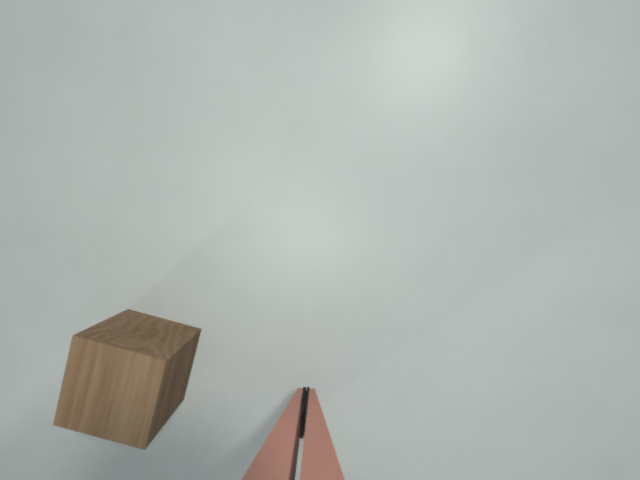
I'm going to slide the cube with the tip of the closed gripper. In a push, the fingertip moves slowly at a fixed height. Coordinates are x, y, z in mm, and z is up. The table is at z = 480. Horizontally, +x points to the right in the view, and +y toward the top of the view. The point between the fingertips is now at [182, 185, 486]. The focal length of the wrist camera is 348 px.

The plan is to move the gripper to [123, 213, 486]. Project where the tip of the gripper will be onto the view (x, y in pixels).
[173, 340]

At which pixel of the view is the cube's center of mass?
[135, 371]

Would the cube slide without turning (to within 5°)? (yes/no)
no

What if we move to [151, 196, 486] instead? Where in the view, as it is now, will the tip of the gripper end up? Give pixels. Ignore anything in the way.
[236, 378]

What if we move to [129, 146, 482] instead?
[193, 477]

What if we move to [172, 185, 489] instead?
[282, 405]
